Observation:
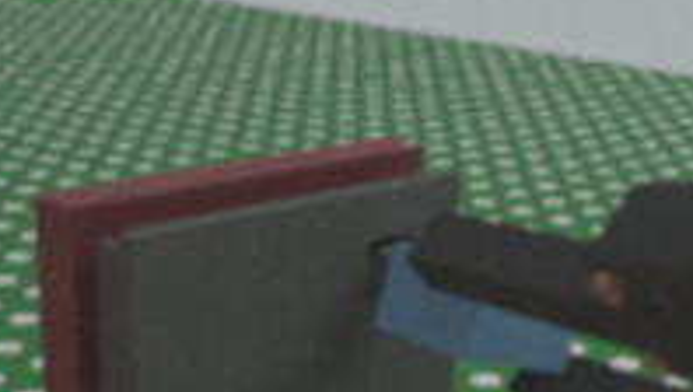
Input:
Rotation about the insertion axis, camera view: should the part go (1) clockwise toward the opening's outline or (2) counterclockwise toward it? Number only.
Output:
2
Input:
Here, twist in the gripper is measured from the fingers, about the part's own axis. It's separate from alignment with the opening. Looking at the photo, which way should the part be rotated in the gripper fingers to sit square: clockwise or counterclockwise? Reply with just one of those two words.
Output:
clockwise
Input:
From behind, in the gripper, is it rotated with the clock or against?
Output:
against
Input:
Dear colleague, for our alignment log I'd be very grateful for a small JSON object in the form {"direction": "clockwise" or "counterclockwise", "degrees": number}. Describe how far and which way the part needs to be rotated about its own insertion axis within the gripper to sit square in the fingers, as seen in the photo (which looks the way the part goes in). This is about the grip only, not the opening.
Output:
{"direction": "clockwise", "degrees": 32}
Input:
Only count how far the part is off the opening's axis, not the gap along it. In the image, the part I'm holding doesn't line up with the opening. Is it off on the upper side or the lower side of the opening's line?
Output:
lower
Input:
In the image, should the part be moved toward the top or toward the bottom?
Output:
Top
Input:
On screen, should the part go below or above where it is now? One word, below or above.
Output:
above
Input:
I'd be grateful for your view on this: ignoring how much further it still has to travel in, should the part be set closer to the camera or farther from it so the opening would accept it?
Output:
farther
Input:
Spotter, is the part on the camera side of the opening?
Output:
Yes
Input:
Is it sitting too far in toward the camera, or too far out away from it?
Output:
Too far in toward the camera
